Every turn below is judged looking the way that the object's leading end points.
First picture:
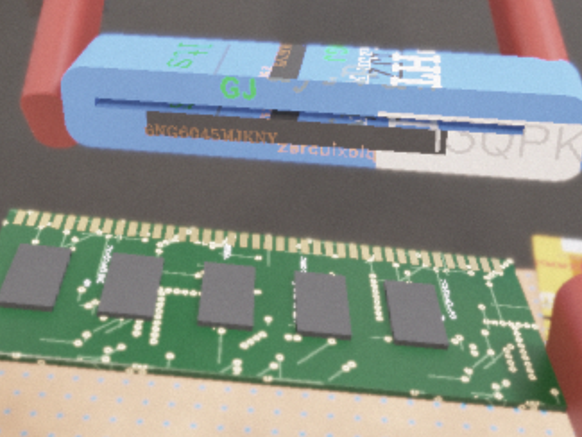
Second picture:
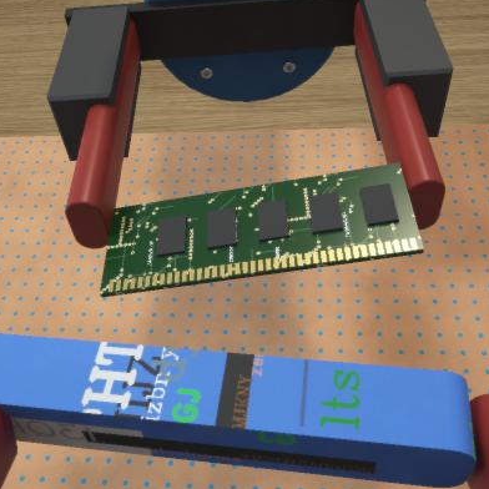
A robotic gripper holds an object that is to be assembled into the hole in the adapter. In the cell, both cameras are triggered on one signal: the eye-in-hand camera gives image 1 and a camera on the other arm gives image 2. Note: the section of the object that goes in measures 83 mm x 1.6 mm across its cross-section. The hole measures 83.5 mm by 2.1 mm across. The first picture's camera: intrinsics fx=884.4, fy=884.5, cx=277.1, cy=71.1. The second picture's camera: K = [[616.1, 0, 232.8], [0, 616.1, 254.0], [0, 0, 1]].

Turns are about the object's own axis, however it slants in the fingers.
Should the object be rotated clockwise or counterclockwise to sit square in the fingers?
Counterclockwise
